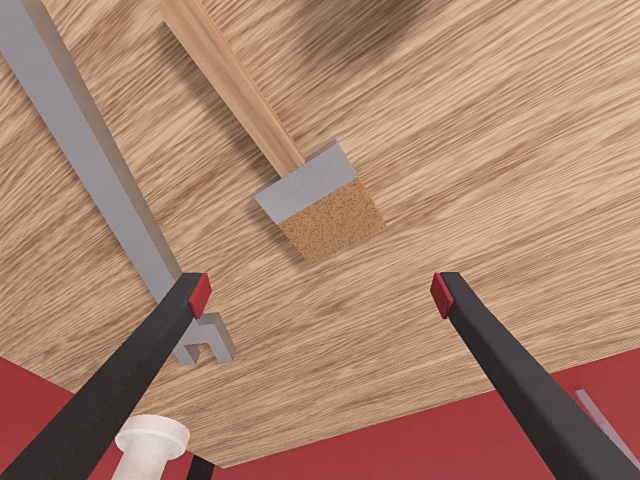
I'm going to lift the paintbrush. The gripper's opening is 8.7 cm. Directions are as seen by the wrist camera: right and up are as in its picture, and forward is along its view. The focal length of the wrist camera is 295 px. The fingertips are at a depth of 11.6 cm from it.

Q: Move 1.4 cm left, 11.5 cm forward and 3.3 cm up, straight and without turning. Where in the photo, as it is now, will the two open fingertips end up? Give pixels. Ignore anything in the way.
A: [246, 218] and [357, 218]

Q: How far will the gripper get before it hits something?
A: About 10.1 cm
